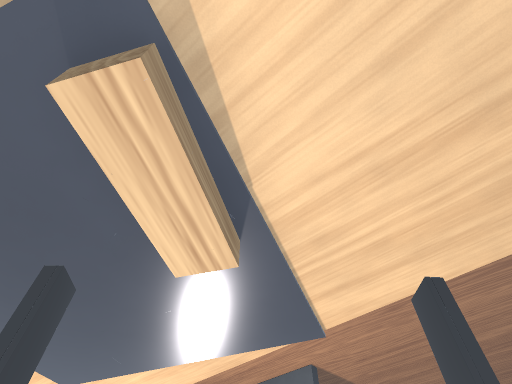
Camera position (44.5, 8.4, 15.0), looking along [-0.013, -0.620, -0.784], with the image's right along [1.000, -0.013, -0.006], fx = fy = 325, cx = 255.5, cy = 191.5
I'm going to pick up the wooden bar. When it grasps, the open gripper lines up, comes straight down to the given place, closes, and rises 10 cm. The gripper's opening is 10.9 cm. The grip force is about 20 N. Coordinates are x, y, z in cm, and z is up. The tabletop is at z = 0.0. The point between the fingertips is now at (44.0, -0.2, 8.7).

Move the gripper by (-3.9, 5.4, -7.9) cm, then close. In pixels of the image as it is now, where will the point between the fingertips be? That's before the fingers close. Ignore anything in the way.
(150, 38)

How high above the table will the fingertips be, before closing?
0.8 cm

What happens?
It slips out as the fingers close.

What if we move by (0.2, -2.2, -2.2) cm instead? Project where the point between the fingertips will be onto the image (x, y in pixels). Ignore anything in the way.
(254, 269)

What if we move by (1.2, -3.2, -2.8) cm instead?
(277, 273)

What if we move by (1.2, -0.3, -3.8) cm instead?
(278, 209)

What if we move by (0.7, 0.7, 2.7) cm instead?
(272, 363)
